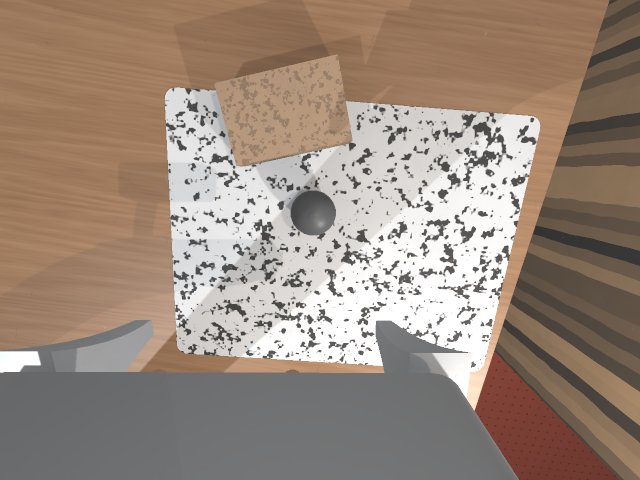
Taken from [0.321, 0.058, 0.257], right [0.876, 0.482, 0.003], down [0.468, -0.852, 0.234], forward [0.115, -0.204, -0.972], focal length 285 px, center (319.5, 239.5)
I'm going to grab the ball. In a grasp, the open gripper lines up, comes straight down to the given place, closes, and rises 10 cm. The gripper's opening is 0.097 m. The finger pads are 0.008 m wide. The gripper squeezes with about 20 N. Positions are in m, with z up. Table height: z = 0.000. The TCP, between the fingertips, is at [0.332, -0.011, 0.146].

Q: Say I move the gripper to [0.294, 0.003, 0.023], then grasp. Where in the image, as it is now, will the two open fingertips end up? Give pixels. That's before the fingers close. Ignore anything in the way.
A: [200, 214] and [317, 215]

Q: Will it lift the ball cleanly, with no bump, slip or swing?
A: No.
